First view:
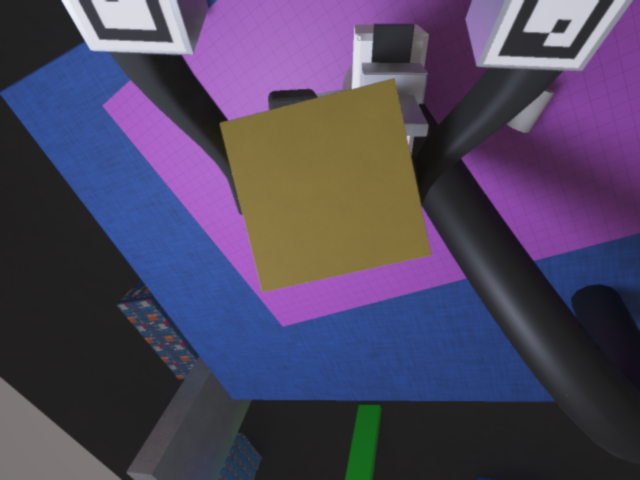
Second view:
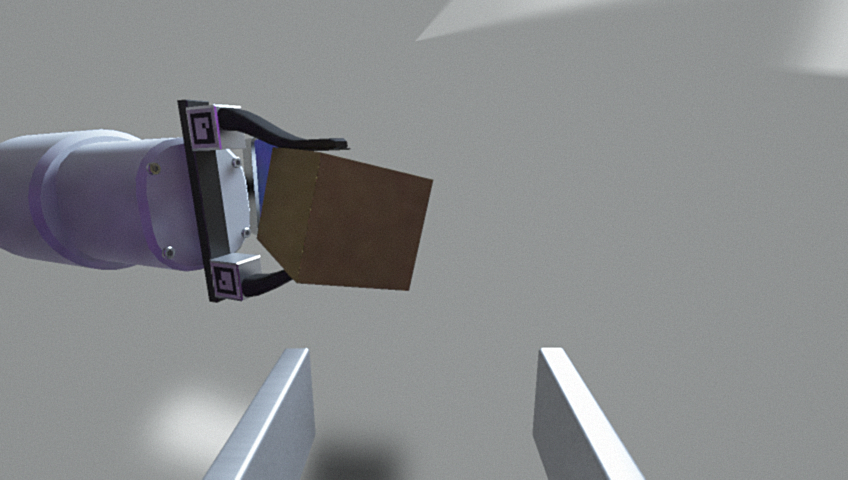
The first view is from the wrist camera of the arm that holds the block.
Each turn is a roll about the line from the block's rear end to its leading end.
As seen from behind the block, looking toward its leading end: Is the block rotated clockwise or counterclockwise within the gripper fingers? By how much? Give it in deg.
counterclockwise, 16°
